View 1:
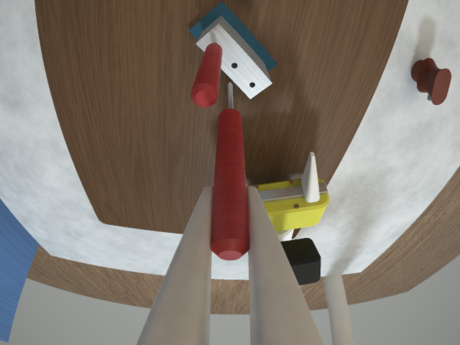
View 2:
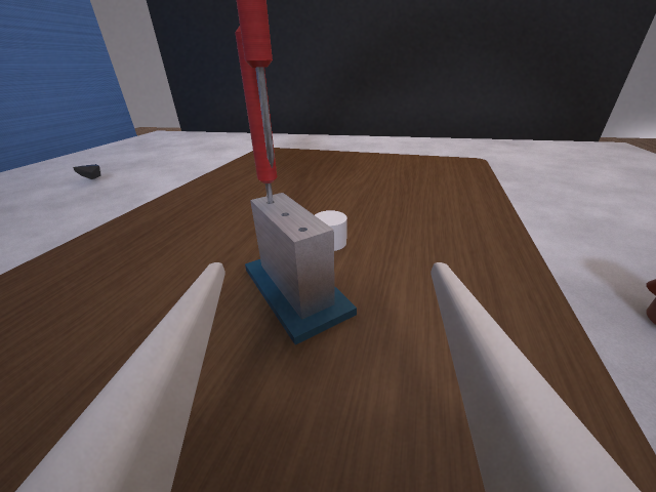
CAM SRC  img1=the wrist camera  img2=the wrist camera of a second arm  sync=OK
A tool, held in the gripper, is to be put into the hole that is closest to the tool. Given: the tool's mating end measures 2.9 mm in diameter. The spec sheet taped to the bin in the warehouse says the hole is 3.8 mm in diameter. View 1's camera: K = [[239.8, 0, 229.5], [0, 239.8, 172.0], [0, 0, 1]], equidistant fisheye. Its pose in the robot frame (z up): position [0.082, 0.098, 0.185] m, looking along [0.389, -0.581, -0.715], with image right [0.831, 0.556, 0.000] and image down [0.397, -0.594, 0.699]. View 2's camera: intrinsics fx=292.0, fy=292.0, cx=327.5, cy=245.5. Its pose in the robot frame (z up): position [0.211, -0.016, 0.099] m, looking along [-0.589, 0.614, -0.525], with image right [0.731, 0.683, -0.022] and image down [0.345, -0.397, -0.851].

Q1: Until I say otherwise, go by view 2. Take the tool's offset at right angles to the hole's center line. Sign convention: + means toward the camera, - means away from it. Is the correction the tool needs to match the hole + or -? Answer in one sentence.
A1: The correction is -.
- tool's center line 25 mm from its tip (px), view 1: (229, 103)
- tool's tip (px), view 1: (229, 82)
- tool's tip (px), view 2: (272, 167)
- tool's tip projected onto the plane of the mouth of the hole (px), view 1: (229, 68)
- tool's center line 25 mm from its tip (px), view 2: (263, 101)
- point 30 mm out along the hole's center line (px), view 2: (277, 148)
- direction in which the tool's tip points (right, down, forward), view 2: [0.02, 0.85, 0.53]
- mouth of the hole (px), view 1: (234, 65)
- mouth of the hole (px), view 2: (285, 214)
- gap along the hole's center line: 22.4 mm
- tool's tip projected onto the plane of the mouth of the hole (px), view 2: (278, 216)
